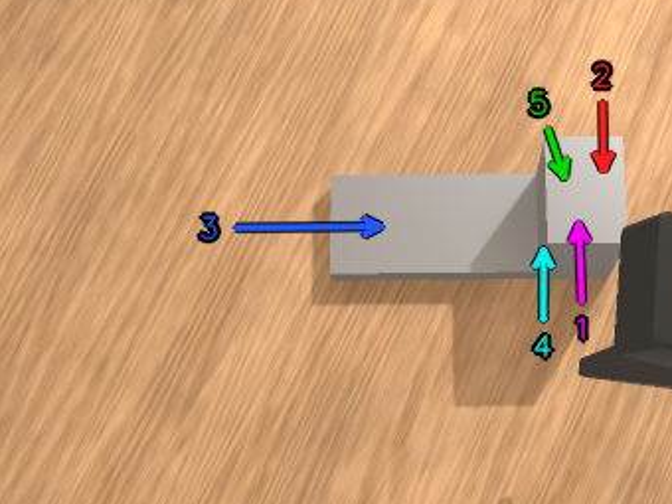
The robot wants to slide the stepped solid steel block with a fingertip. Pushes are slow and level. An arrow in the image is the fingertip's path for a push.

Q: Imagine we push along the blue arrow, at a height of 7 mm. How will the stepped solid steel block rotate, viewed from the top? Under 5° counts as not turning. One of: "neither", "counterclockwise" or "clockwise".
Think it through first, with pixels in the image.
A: The push goes from [237, 227] to [380, 226].
In the image, it goes mostly right.
The center of mass is at [521, 217]. Projected to the push's height, it's at [520, 226].
The push's line passes through the center of mass.
Pushing right, through the center of mass, slides it with almost no turn.
Answer: neither
